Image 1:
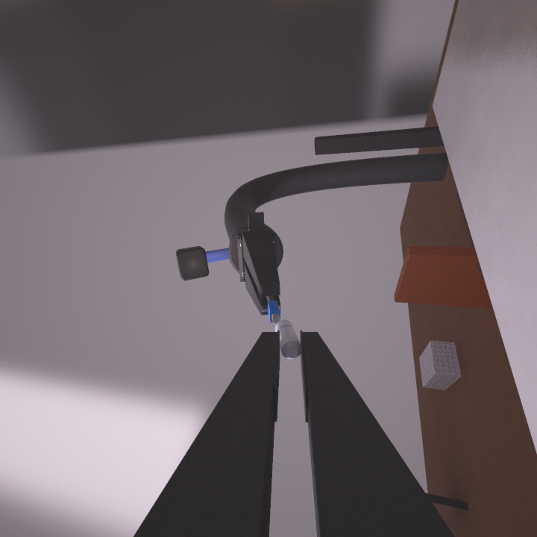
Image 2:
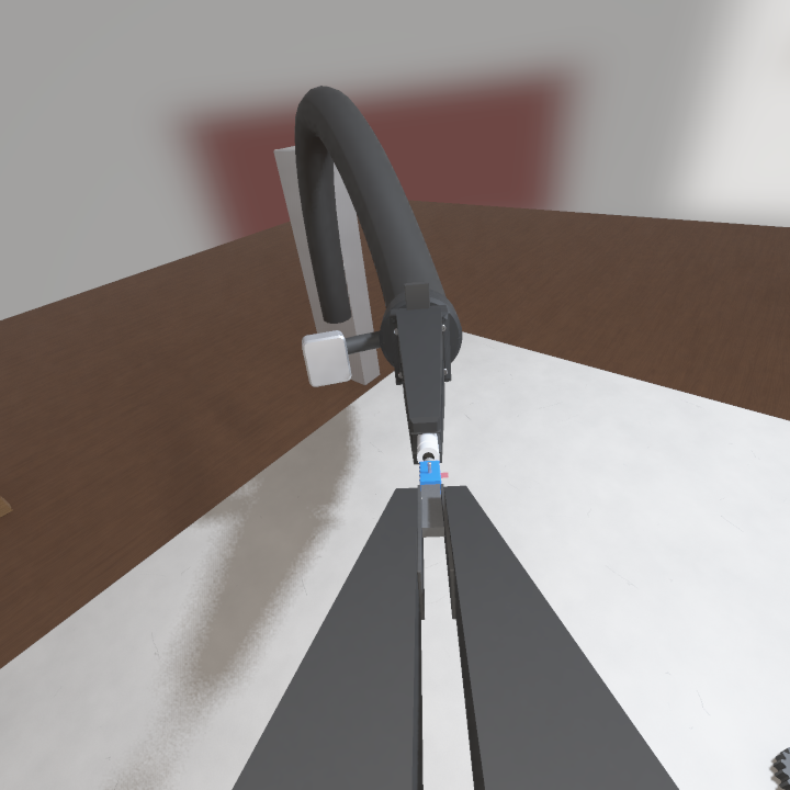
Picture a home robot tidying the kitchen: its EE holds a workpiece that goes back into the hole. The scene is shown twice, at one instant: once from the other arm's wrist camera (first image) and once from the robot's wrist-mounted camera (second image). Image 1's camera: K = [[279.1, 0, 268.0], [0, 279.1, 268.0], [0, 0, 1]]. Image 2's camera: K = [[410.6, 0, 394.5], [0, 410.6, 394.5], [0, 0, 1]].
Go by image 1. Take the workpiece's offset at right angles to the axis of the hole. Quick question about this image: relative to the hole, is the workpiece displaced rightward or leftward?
It's displaced leftward.
